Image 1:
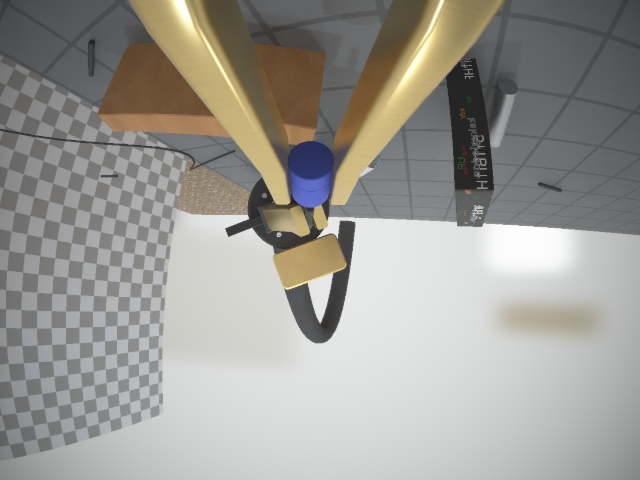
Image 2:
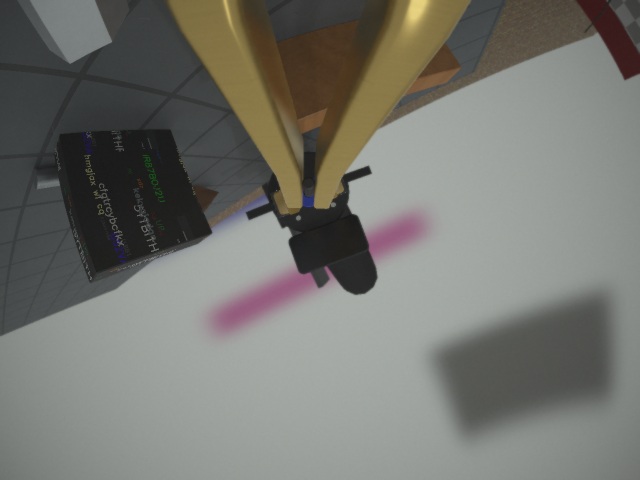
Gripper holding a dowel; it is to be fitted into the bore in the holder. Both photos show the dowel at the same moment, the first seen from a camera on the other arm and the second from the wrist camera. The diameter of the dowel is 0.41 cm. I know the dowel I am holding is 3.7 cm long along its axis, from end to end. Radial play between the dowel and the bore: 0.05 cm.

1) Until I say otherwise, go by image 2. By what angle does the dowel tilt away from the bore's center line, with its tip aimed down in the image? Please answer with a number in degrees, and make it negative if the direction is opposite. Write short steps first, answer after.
Tip at [309, 192]
30 mm back along its center line: [308, 185]
If it were straight, that would be at [309, 192]
The difference has a component of 7.2 px up in the image
At about 2.95 px/mm, that's 7.2 / 2.95 = 2.4 mm
Its tail end leans asin(2.4 / 30) = 5° that way, so its tip points down in the image
Answer: 5

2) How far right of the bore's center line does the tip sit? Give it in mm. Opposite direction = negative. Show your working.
Tip at [309, 192], bore at [308, 192]
Gap along the axis ≈ 19.4 mm
Pushed straight in, it lands at [308, 192]
Its miss has a component of 0.3 px right
Scale that way ≈ 1.98 px/mm
Offset = 0.3 / 1.98 = 0.2 mm
Answer: 0.2

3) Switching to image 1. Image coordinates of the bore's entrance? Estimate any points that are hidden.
[310, 190]

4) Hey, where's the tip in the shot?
[310, 208]

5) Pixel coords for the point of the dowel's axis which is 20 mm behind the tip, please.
[309, 219]

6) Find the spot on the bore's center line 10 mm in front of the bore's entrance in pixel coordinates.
[310, 199]

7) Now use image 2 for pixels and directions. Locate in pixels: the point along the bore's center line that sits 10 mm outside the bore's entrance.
[308, 192]

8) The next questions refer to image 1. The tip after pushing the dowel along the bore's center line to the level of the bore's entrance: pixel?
[310, 190]

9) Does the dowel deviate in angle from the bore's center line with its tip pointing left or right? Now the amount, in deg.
1 degree right
